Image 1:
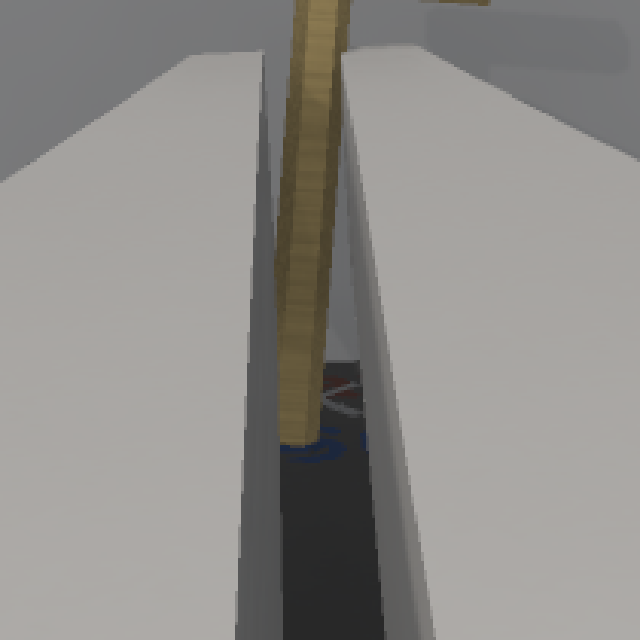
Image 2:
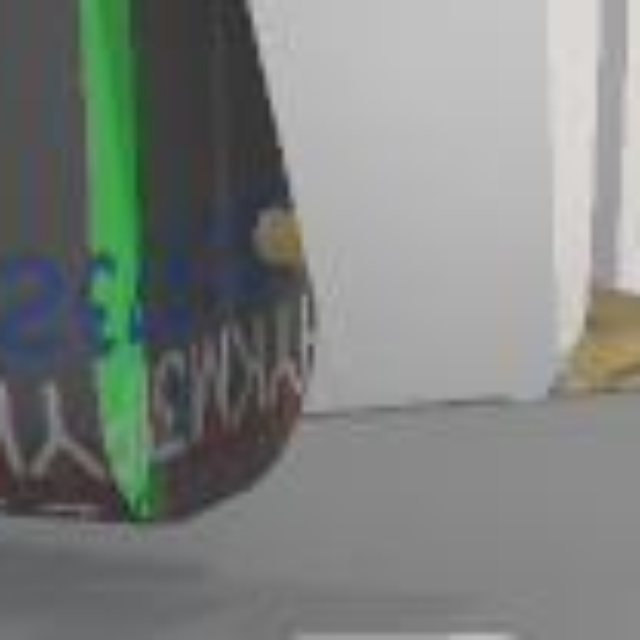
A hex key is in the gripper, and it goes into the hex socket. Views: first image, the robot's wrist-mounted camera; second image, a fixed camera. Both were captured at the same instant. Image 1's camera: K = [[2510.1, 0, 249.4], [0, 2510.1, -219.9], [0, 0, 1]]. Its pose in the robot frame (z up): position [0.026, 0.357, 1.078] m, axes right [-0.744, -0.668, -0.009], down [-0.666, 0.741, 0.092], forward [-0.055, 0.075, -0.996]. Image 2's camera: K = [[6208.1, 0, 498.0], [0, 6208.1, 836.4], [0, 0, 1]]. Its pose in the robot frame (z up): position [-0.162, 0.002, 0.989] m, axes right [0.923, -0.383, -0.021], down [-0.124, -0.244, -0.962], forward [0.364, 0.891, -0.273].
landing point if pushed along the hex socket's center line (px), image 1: (290, 447)
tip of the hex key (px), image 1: (289, 441)
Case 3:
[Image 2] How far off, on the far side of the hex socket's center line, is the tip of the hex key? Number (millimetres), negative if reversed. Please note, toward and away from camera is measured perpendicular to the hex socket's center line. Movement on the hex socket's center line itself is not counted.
0.1
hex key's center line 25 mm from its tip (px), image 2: (579, 308)
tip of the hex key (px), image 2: (266, 230)
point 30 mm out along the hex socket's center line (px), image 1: (266, 11)
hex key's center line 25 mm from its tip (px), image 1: (317, 72)
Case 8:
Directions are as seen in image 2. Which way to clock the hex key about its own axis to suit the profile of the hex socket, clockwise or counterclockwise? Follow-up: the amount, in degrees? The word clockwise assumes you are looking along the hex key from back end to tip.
0.0°
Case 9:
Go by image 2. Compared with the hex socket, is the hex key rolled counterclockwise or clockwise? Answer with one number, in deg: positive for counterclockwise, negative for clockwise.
0.0
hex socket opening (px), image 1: (291, 447)
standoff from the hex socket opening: 0.5 mm
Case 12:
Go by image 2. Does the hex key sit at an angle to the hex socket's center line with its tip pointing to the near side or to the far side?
far side
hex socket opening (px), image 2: (259, 231)
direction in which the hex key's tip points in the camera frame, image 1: [-0.08, 1.00, -0.05]
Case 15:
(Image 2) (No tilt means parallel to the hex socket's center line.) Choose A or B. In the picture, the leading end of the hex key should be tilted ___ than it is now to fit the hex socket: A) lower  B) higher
A
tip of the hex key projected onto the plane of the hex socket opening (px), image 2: (259, 230)
